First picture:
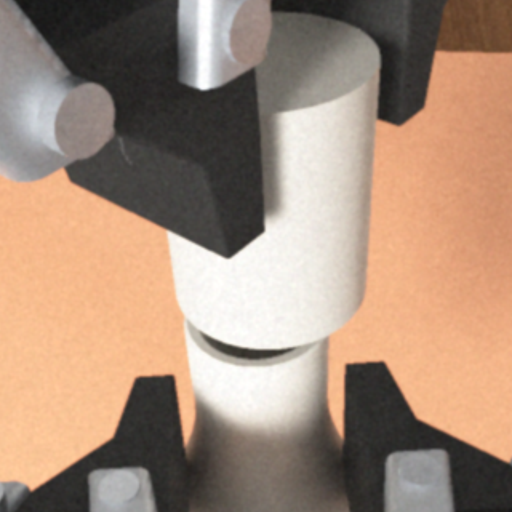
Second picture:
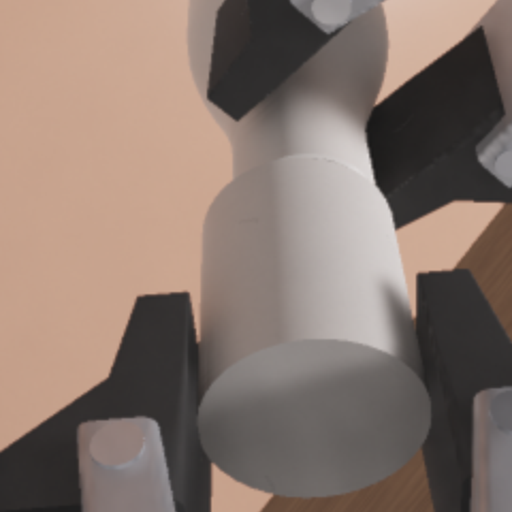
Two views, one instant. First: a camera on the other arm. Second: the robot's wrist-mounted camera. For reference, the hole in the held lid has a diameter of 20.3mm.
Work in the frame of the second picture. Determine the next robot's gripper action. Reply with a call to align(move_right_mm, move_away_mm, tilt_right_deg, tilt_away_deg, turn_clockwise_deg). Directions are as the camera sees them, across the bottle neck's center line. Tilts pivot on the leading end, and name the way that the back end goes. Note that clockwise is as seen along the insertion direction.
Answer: align(1.3, 1.4, 0, 0, 0)

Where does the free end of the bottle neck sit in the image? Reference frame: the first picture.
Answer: (256, 316)

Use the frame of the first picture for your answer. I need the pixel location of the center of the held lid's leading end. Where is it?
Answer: (270, 283)

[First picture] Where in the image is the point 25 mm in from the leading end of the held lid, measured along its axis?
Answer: (262, 95)

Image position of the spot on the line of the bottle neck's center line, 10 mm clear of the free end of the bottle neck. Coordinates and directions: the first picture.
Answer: (252, 254)

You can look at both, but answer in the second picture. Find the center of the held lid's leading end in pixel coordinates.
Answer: (297, 234)

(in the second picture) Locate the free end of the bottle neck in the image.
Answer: (306, 215)

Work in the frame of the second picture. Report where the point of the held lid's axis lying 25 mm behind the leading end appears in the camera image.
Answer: (311, 391)

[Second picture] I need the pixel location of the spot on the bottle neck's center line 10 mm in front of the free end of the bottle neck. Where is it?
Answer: (311, 268)

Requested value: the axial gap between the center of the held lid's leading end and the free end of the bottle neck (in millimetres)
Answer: 5.3 mm

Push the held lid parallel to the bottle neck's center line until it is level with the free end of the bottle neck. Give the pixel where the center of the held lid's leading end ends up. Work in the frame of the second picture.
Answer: (295, 207)

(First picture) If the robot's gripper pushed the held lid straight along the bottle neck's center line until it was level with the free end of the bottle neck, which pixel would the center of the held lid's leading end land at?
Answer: (271, 315)
